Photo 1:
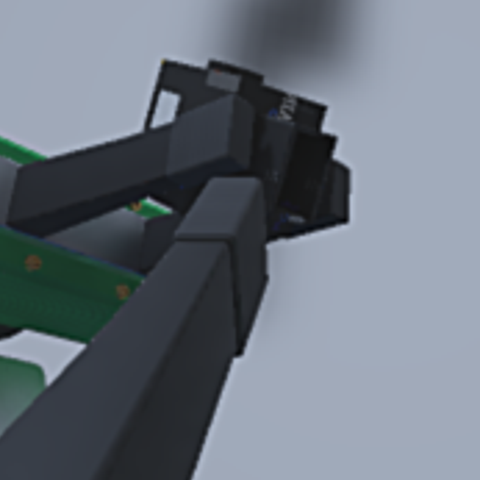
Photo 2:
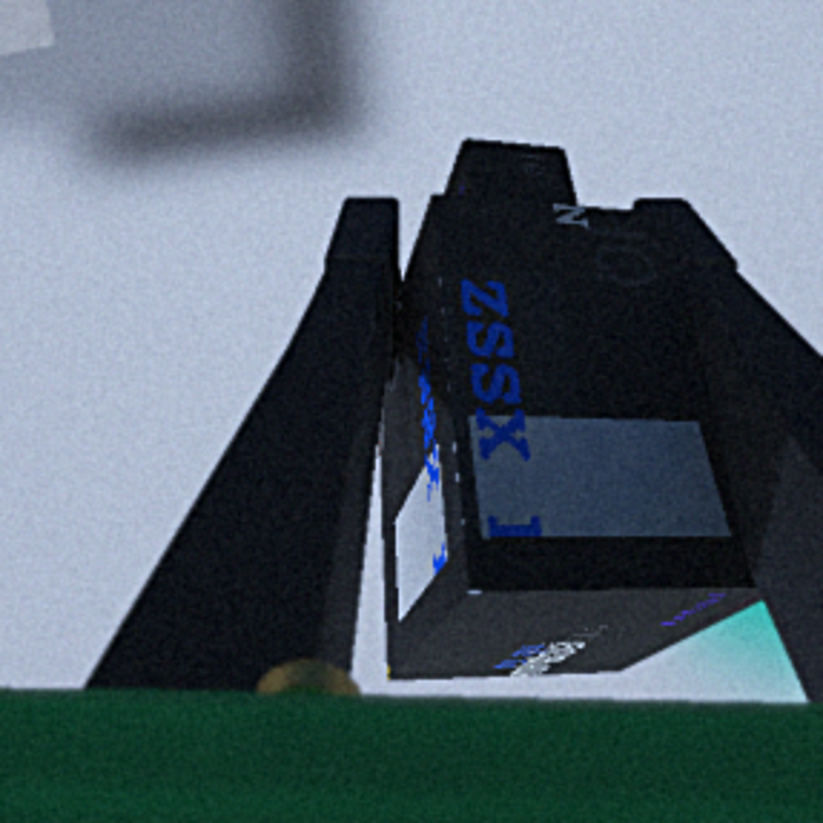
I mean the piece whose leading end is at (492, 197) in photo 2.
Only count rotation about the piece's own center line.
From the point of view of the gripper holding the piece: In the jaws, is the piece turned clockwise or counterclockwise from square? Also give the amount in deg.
Clockwise, 13°
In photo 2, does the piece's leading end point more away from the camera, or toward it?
Away
